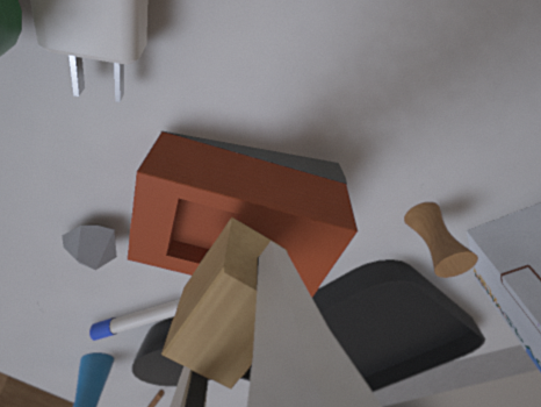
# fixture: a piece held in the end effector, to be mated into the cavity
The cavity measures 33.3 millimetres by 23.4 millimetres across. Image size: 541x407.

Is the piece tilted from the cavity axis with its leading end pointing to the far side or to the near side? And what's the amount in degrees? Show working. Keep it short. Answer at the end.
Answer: If it were straight, the piece would be seen about 54° from end-on
It's seen about 35° from end-on
Its rear end leans 54 - 35 = 19° to the near side, so its leading end points to the far side
So: 19° to the far side

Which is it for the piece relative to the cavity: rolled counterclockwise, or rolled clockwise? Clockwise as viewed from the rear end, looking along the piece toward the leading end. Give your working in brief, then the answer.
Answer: Across its leading end, its midline runs from (209,253) to (259,281)
Matched to the cavity, that would run from (206,259) to (262,275)
So it's rolled about 16° clockwise
So: Clockwise
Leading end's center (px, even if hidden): (234,267)
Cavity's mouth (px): (201,236)
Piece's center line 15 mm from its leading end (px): (231,296)
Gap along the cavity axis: 12.4 mm
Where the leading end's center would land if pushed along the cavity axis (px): (238,239)
